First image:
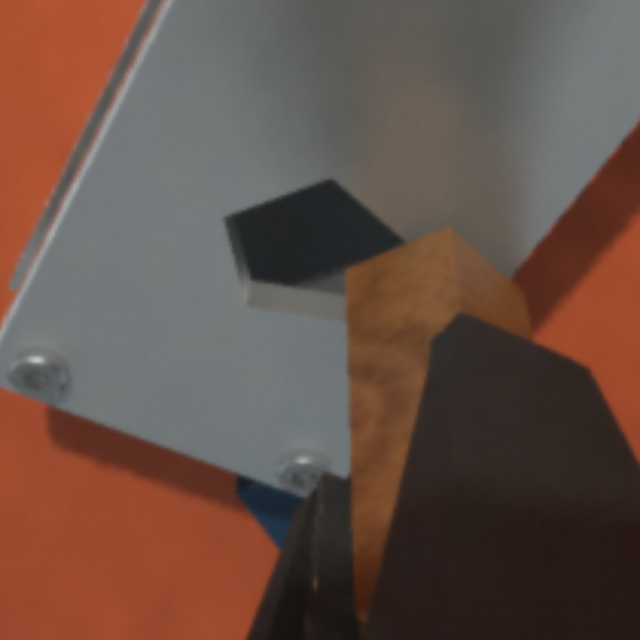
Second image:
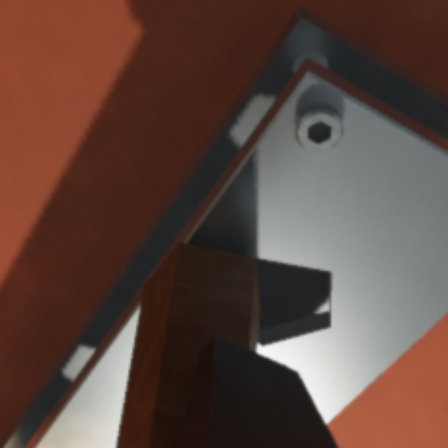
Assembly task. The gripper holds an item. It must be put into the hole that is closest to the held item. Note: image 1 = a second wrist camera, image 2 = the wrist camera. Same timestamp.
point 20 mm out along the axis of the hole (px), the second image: [284, 397]
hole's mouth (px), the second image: [279, 303]
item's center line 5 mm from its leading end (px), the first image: [432, 330]

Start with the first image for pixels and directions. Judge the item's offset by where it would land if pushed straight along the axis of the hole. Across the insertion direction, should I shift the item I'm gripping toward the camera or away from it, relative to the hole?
I should shift it toward the camera.

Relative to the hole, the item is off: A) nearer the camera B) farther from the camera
B
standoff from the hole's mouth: 1 mm
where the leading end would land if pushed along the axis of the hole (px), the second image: [206, 278]

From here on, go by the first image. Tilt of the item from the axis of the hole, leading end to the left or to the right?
left

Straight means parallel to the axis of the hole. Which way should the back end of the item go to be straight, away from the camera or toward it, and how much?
Away from the camera, 6 degrees.

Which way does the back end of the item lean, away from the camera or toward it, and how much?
Toward the camera, 6 degrees.
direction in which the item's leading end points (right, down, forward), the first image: [-0.06, -0.61, 0.79]
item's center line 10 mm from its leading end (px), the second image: [200, 332]
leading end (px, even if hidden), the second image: [206, 282]
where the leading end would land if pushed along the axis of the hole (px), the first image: [429, 294]

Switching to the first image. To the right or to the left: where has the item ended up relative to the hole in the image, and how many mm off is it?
To the right, 12 mm

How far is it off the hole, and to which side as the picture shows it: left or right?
12 mm to the right
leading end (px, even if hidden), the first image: [429, 301]
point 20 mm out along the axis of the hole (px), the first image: [301, 397]
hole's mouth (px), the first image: [315, 256]
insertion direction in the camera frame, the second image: [0.03, -0.71, 0.70]

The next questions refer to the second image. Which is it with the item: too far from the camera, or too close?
Too close to the camera, 6 mm.

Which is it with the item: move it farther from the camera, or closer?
Move it farther from the camera, 6 mm.
